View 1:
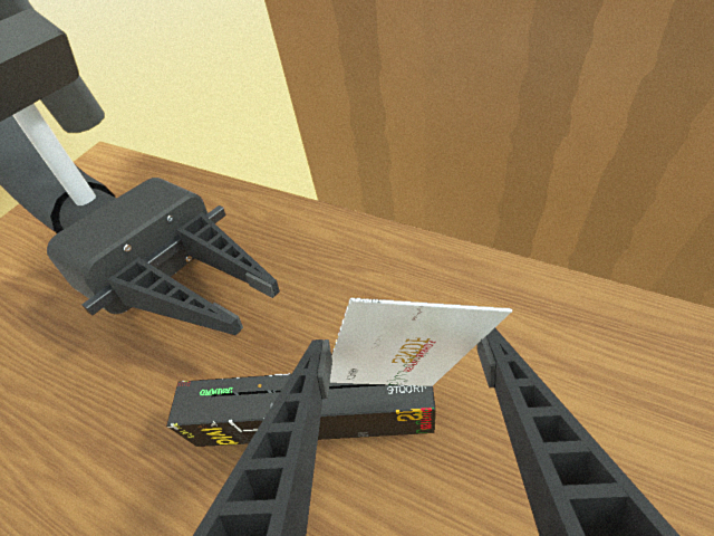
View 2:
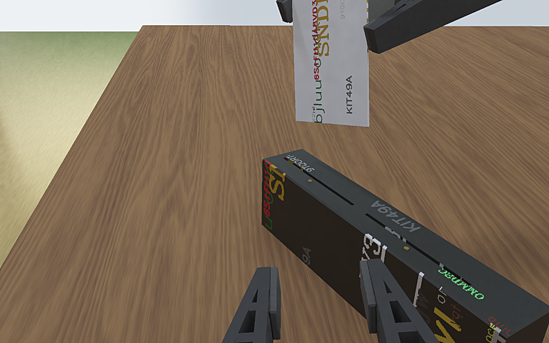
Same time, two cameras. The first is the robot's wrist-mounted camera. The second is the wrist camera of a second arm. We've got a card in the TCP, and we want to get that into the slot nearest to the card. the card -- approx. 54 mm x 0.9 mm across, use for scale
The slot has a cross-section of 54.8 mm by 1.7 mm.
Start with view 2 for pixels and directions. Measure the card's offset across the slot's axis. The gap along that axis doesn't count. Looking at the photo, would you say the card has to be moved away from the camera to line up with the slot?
No
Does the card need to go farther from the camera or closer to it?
Closer to the camera, by 10 mm.
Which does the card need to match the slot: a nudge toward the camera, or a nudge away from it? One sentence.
It needs a nudge toward the camera.
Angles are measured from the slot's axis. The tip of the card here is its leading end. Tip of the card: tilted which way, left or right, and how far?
5° to the right
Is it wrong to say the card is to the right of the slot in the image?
No
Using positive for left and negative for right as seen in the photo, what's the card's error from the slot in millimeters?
-4 mm
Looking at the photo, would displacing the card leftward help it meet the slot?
Yes
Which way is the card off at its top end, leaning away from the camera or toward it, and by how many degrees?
Away from the camera, 17°
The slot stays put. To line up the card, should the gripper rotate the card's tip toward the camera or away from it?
Rotate the tip 17° away from the camera.
